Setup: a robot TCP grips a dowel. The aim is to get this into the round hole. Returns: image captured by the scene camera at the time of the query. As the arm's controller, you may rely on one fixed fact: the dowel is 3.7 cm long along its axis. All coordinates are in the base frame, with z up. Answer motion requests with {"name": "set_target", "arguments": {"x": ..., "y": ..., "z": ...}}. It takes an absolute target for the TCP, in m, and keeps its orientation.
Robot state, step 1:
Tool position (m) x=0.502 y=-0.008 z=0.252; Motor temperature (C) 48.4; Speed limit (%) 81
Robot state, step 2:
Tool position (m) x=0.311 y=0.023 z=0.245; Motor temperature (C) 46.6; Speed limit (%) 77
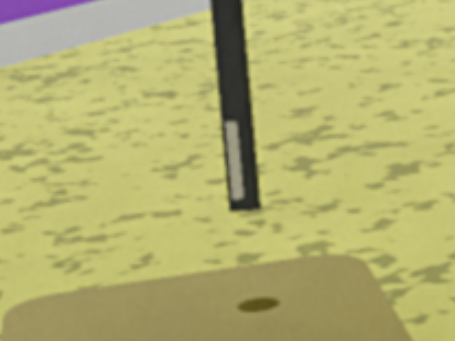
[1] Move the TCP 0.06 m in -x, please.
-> {"name": "set_target", "arguments": {"x": 0.251, "y": 0.023, "z": 0.245}}

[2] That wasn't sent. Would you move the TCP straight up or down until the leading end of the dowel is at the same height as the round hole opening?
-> {"name": "set_target", "arguments": {"x": 0.311, "y": 0.023, "z": 0.231}}

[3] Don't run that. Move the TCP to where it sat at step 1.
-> {"name": "set_target", "arguments": {"x": 0.502, "y": -0.008, "z": 0.252}}
